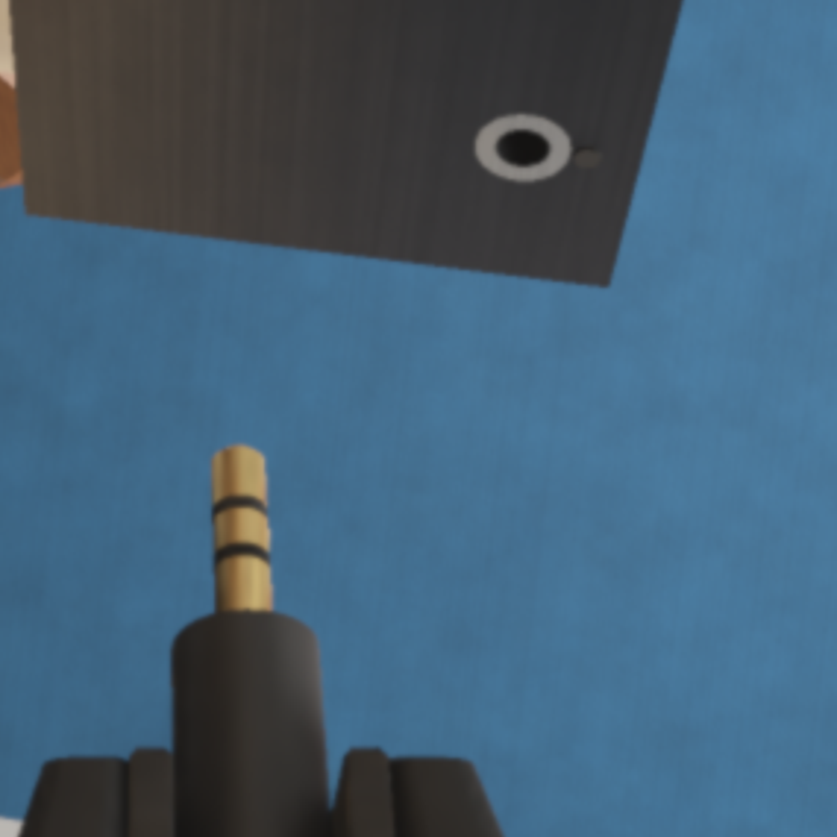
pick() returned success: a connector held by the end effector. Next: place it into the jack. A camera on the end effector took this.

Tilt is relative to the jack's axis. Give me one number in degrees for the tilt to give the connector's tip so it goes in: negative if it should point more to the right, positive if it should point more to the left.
-10°
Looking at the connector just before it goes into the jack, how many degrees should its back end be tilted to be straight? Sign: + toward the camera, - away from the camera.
-2°
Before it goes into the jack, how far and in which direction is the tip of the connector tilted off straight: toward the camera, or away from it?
2° away from the camera
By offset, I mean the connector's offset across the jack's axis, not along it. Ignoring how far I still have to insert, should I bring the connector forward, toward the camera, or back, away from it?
I should bring it back.
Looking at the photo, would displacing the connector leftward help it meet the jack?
No
